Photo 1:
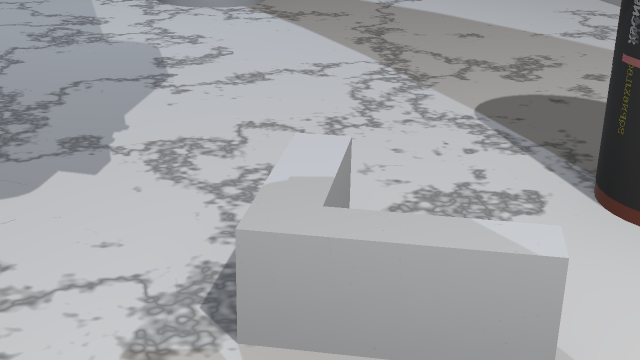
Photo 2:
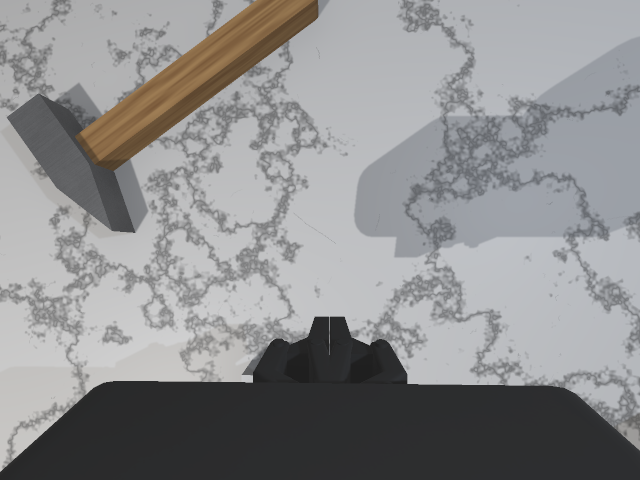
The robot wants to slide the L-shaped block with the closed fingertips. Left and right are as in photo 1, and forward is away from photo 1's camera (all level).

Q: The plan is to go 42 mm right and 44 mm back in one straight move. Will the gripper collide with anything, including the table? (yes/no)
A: no
